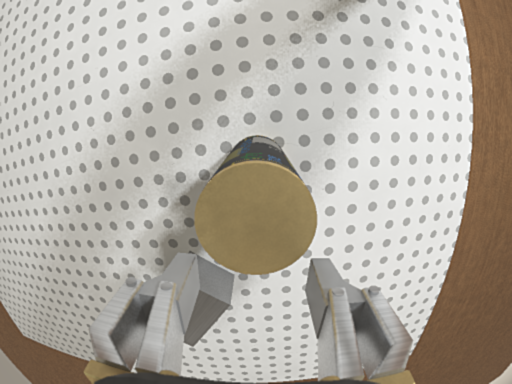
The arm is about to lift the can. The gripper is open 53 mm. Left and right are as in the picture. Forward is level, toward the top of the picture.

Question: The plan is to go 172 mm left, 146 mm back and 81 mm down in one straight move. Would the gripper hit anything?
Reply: No
